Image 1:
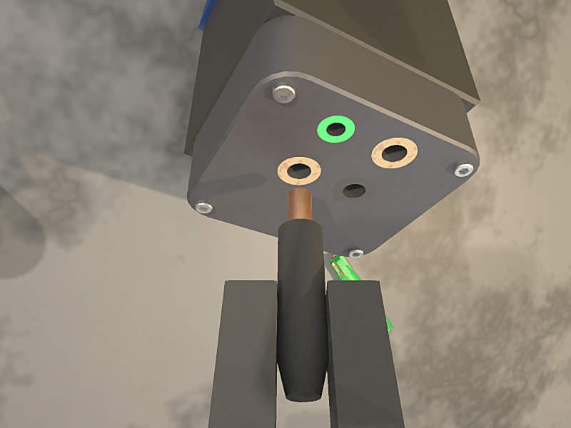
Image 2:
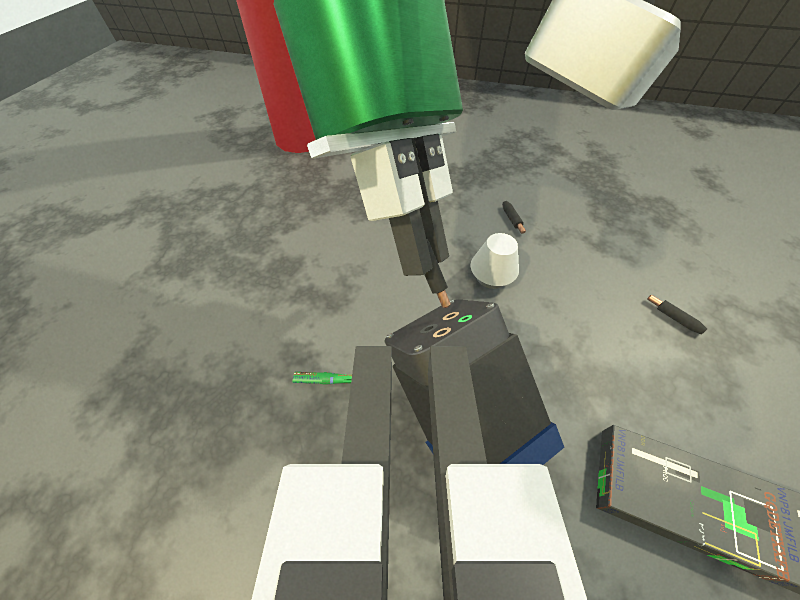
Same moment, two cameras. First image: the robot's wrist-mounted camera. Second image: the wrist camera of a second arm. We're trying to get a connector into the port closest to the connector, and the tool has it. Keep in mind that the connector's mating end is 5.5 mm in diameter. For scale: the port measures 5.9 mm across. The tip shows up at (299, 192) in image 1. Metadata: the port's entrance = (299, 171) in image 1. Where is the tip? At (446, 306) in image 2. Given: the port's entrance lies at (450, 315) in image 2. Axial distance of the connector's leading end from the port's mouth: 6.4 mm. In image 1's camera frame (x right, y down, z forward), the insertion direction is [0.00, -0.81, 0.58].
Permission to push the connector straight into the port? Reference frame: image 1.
Yes. It's lined up and straight, so slide it straight in.
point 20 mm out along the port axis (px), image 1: (300, 241)
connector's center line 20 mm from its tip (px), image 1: (300, 266)
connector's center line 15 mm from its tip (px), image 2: (437, 283)
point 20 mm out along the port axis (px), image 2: (438, 286)
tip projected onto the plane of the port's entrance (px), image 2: (450, 315)
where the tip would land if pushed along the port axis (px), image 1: (299, 171)
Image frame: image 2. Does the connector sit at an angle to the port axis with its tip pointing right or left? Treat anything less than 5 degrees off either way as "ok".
ok
